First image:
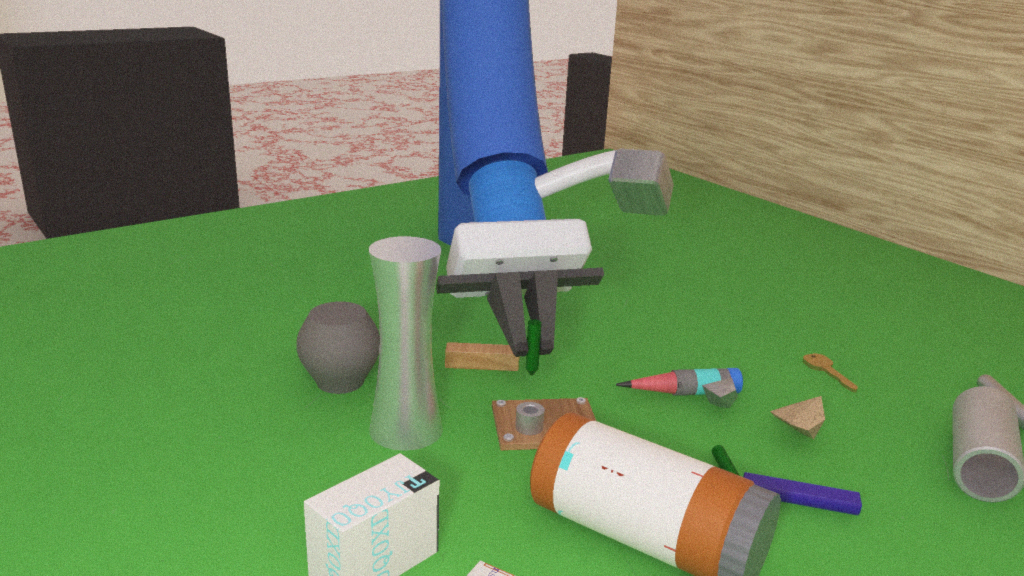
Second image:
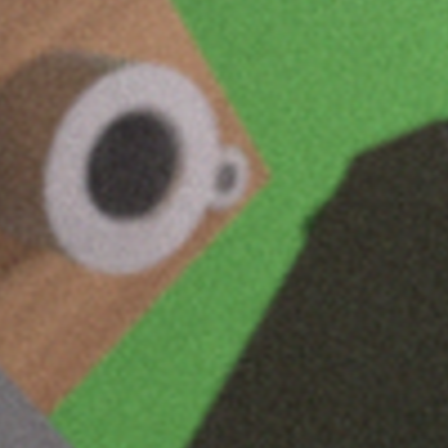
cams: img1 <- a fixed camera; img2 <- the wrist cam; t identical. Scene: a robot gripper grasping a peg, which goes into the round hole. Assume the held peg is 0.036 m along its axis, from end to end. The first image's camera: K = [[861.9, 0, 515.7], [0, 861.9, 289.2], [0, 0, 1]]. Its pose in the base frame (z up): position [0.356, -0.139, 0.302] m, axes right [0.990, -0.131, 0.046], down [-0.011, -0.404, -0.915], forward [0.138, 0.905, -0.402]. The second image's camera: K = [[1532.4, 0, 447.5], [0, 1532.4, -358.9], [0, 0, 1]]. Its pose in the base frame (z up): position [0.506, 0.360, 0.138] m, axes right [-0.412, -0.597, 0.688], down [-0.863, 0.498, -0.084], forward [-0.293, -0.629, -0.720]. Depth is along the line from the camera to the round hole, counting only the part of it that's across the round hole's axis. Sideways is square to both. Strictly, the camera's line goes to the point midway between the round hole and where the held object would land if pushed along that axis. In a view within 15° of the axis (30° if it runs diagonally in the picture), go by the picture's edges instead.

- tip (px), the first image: (531, 374)
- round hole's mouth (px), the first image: (530, 409)
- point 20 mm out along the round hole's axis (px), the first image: (532, 381)
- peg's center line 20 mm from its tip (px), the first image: (533, 345)
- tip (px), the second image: (309, 226)
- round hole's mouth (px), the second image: (136, 167)
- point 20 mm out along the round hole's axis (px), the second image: (274, 209)
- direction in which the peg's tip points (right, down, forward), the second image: [-0.69, 0.08, 0.72]
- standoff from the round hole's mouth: 24 mm
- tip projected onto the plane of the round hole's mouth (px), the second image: (137, 174)
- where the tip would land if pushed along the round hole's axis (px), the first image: (529, 409)
